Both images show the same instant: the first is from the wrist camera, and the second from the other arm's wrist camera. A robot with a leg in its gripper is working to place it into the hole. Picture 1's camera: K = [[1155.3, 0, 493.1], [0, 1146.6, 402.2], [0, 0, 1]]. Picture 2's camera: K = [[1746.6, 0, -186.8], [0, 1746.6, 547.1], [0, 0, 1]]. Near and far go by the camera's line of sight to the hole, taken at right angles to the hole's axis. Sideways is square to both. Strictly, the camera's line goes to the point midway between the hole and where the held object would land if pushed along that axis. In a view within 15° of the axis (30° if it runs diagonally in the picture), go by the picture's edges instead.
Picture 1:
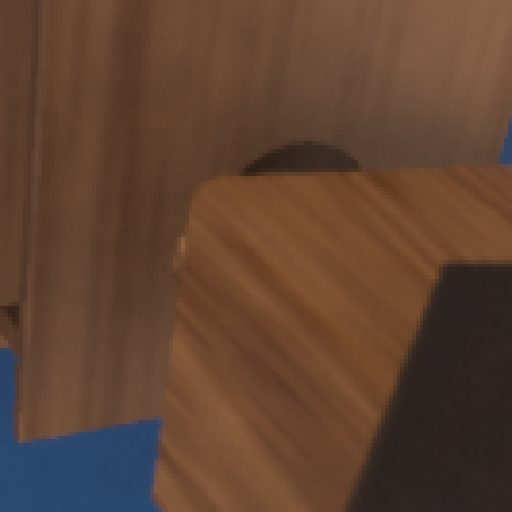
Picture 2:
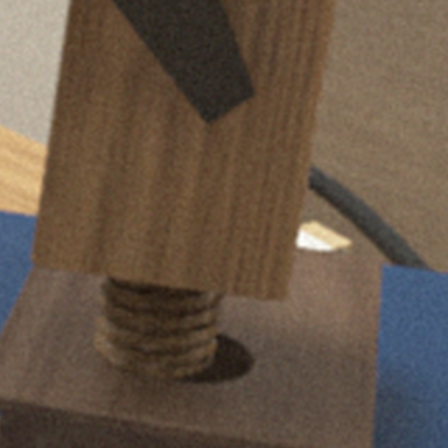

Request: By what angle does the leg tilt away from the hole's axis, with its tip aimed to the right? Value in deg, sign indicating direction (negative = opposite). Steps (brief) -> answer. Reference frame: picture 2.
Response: Tip at (152, 352)
30 mm back along its center line: (187, 129)
If it were straight, that would be at (187, 129)
The difference has a component of 0.0 px to the left
At about 8.35 px/mm, that's 0.0 / 8.35 = 0.0 mm
Its tail end leans asin(0.0 / 30) = 0° that way
Answer: 0

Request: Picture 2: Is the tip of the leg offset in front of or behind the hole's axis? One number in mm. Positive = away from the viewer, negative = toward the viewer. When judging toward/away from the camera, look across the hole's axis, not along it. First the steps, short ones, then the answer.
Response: Picture 2: tip at (152, 352), hole at (186, 353)
Picture 1: tip at (250, 247), hole at (292, 227)
Let g be the gap along the axis, d the offset away from picture 2's camera, and s the offset to the right in picture 2
s ≈ -4.3 mm
In picture 2 it looks -0.5 mm out along the axis: 0.91 g + 0.42 d = -0.5
In picture 1 it looks -1.5 mm out along the axis: 0.66 g - 0.51 d + 0.55 s = -1.5
Solving: g = 0.1 mm, d = -1.5 mm
Answer: -1.5

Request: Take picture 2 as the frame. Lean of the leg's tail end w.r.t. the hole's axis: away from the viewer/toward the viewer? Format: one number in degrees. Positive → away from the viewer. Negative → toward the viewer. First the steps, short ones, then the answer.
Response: If it were straight, the leg would be seen about 65° from end-on
It's seen about 65° from end-on
Its tail end leans 65 - 65 = 0°
Answer: 0
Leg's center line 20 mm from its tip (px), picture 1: (364, 360)
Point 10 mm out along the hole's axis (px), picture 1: (347, 278)
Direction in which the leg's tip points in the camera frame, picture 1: [-0.60, -0.55, 0.58]
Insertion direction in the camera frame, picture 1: [-0.60, -0.55, 0.58]
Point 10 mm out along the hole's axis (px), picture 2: (198, 282)
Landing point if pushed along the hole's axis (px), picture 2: (152, 353)
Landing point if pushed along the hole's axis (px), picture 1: (249, 246)

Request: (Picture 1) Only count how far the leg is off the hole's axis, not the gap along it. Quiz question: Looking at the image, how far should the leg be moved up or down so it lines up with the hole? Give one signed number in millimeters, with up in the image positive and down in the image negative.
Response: +4.1 mm

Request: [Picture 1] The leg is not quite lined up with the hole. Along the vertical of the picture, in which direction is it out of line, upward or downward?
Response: Downward
